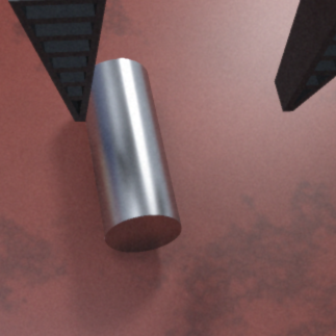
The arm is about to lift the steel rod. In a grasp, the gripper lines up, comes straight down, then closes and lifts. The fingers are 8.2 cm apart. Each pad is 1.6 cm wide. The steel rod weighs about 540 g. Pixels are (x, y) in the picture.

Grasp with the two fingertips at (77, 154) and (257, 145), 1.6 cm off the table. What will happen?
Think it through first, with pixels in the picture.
Way in: clear.
The fingers overlap it by 1.6 cm from their tips.
Width at the pads: 3.2 cm
Once gripped, the pads press on it head-on.
Weight: about 540 g
Center of mass: (127, 153), 0.1 cm horizontally from the middle of where it's gripped
The pads can hold that.
Answer: It's held firmly, and lifts cleanly.
